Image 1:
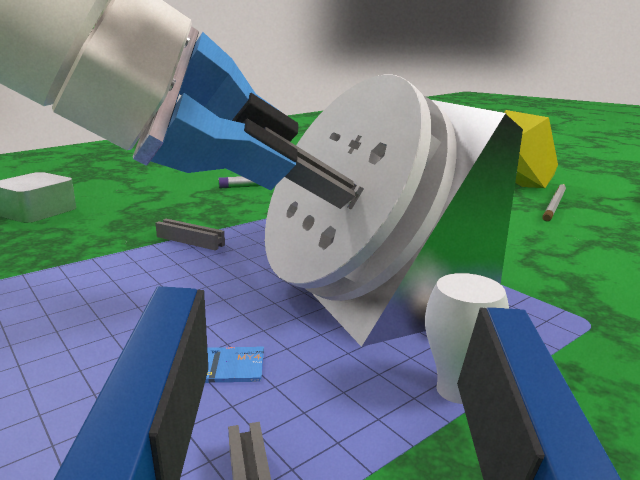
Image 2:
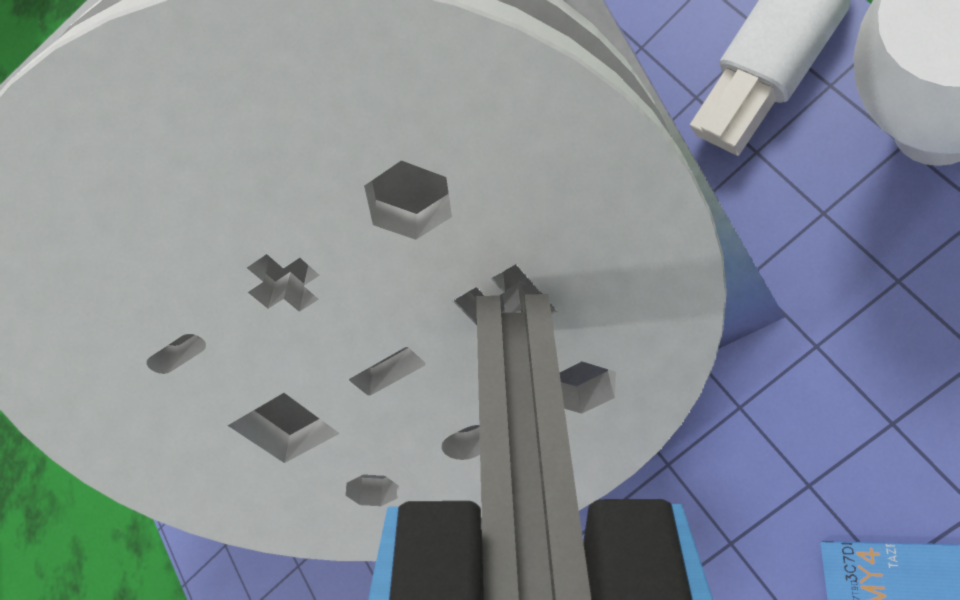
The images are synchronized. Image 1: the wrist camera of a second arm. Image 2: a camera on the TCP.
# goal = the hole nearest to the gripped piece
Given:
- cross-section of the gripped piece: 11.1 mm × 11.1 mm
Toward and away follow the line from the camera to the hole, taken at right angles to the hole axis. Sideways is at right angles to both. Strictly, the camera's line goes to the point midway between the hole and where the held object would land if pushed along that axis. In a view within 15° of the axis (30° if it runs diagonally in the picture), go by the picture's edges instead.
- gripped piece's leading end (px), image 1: [346, 195]
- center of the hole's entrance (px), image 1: [352, 195]
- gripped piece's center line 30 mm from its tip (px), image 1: [299, 166]
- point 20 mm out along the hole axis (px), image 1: [322, 177]
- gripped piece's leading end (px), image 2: [512, 321]
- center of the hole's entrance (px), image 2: [505, 306]
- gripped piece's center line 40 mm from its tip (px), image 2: [530, 555]
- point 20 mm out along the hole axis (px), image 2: [516, 398]
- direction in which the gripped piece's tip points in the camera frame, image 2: [-0.02, -0.66, 0.75]
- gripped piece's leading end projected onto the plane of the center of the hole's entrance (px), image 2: [510, 308]
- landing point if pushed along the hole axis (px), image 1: [351, 197]
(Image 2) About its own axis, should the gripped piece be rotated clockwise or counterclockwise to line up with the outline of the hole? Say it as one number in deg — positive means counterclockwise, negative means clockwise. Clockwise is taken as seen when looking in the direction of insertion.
34
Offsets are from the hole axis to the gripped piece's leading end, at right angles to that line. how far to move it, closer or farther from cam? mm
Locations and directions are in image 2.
closer, 0.7 mm
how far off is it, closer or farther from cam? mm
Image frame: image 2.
farther, 0.7 mm
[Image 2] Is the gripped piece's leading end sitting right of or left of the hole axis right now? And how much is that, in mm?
right, 0.8 mm
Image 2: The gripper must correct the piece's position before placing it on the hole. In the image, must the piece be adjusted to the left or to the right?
To the left
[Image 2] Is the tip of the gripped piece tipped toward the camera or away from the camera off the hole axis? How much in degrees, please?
toward, 1 degree
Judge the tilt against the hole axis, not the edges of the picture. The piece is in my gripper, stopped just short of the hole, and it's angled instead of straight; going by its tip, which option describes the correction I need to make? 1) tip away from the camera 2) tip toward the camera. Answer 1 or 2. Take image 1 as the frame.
1
